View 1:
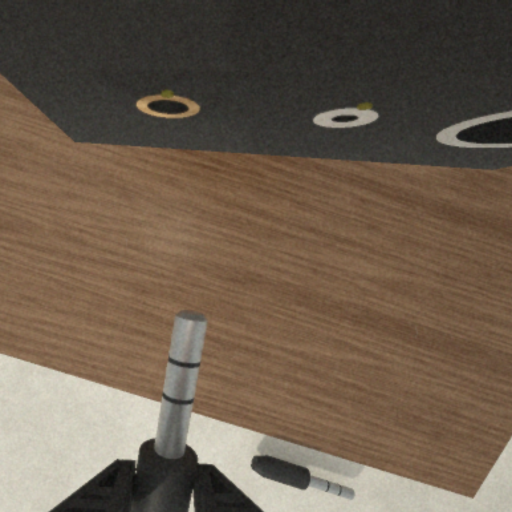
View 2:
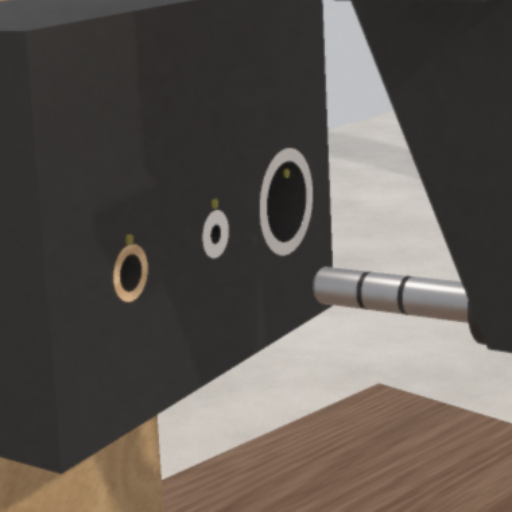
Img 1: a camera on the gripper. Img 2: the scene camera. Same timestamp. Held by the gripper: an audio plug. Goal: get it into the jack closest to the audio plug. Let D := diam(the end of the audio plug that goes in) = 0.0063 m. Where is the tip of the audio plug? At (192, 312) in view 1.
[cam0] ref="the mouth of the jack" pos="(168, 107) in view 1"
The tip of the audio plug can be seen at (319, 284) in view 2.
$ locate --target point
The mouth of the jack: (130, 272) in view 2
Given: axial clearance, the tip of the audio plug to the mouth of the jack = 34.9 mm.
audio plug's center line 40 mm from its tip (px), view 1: (161, 495)
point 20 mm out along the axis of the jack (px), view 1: (159, 229)
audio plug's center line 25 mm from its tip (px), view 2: (455, 301)
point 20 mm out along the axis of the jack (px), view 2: (223, 286)
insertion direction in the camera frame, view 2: [-0.79, -0.06, 0.62]
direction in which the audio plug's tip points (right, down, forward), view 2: [-0.73, -0.03, 0.68]
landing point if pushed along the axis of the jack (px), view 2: (153, 262)
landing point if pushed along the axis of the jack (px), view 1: (211, 109)
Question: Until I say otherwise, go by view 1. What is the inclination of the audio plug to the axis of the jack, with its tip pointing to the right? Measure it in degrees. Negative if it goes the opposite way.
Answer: 4
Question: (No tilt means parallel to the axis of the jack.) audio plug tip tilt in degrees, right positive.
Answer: 4
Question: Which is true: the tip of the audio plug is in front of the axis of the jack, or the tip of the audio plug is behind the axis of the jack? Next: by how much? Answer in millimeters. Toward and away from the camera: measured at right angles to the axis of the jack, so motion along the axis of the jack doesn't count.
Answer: 0.0 mm
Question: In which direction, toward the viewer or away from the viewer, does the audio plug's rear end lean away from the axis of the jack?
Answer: toward
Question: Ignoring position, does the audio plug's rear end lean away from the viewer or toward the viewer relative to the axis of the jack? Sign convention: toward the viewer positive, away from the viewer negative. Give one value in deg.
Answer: 2
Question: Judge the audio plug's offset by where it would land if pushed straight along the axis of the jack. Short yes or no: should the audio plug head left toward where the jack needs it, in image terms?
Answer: Yes
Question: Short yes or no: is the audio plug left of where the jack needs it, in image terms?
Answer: No
